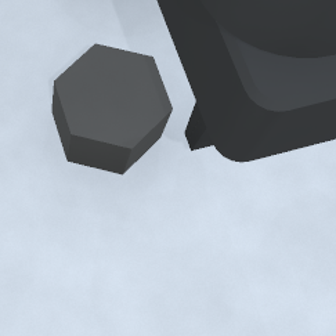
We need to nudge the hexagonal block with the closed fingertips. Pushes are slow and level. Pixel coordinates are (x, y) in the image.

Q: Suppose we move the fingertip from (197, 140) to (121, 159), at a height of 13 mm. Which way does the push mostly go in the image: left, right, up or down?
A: left

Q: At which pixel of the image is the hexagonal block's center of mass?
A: (109, 110)

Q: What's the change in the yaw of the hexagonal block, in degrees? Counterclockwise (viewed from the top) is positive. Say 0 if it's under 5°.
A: -22
